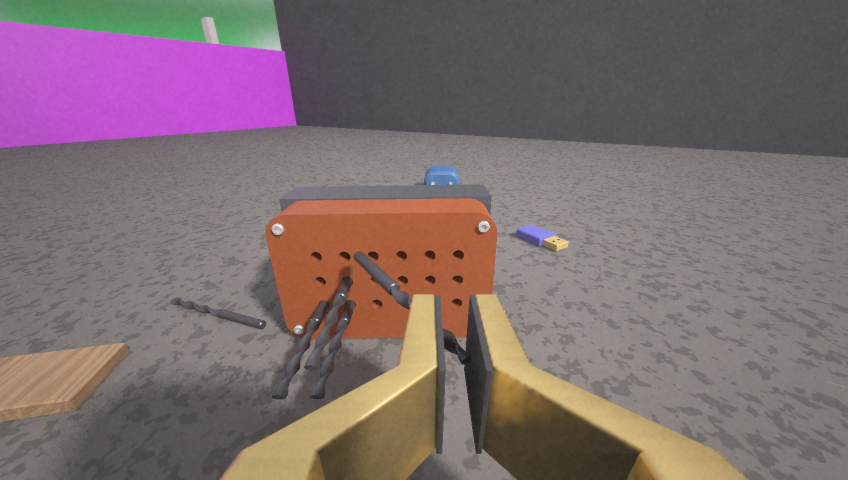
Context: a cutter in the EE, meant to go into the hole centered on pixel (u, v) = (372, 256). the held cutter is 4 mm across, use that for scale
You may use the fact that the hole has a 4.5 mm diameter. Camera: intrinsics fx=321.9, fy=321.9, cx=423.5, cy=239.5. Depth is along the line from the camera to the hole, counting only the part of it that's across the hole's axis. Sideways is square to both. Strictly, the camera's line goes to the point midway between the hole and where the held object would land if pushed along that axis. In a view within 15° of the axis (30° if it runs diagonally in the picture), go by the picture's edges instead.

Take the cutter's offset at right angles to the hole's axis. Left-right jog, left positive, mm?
-5.1 mm
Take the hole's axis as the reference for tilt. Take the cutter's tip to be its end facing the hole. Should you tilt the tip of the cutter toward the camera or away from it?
toward
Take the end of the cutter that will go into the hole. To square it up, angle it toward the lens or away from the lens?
Toward the lens
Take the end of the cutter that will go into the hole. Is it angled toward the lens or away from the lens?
Away from the lens
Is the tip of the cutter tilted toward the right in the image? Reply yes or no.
no
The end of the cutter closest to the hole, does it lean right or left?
It leans left.
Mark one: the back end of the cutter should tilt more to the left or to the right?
left
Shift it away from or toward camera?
Away
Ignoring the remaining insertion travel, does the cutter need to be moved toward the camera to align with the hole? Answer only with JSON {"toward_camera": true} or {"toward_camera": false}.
{"toward_camera": false}
